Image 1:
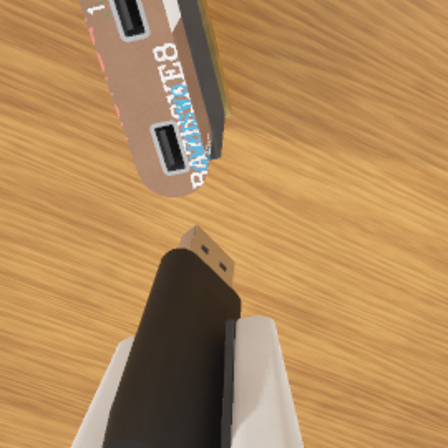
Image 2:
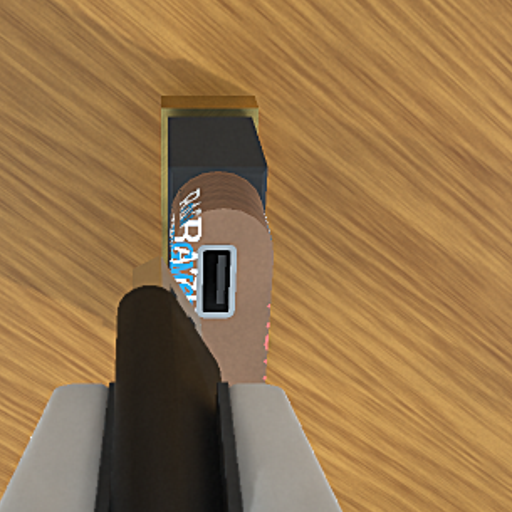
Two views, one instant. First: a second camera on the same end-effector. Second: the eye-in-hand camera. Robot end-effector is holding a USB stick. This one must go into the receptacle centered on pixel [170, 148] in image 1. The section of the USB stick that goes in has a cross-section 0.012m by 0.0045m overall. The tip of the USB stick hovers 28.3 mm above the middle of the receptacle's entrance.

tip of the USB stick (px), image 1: [208, 248]
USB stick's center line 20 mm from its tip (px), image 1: [196, 310]
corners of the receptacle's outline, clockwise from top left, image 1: [153, 127], [172, 124], [186, 168], [167, 172]
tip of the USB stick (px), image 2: [167, 294]
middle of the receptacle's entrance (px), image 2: [216, 281]
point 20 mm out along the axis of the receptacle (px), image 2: [222, 338]
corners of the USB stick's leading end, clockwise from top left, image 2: [131, 268], [160, 254], [201, 318], [173, 331]
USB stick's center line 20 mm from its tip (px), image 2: [172, 377]
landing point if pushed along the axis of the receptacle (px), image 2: [167, 218]
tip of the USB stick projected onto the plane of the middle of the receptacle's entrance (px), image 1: [215, 184]
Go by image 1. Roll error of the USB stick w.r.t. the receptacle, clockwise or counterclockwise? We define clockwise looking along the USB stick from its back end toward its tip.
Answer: counterclockwise
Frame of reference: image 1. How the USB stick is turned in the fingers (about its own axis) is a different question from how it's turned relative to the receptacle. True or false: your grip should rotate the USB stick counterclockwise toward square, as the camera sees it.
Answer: False
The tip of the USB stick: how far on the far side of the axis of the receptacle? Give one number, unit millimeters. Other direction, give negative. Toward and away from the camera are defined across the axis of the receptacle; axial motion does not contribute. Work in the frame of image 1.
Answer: 7
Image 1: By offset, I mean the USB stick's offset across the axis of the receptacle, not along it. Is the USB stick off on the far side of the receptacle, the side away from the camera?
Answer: Yes
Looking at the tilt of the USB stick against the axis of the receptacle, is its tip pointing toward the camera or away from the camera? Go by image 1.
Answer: away
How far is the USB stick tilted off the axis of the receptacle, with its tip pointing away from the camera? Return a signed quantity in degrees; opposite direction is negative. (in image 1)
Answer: 2.2
